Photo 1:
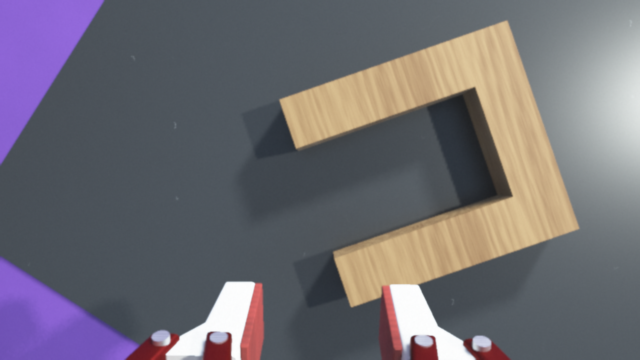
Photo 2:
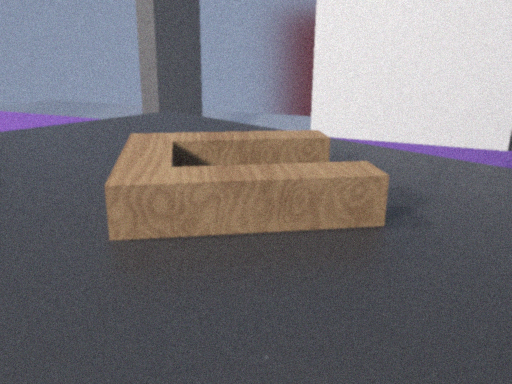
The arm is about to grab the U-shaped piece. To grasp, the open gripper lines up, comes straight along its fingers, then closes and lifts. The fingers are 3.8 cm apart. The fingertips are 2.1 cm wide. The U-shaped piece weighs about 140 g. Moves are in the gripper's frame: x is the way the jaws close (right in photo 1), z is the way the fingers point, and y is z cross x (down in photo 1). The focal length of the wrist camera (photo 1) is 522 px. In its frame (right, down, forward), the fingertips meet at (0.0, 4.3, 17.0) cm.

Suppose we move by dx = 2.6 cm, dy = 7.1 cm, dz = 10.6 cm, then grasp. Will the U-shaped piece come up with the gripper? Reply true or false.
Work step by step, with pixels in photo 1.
Open fingertips: (334, 309) and (402, 310)
Their height above the table: 1.4 cm
Way in: clear.
The fingers overlap it by 0.8 cm from their tips.
They meet a corner or a slope.
That's too steep for friction to hold.
Answer: false

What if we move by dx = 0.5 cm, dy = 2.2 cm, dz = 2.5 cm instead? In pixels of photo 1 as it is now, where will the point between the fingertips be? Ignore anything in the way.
(335, 323)

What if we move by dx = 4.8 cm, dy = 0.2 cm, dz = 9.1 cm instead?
(422, 208)
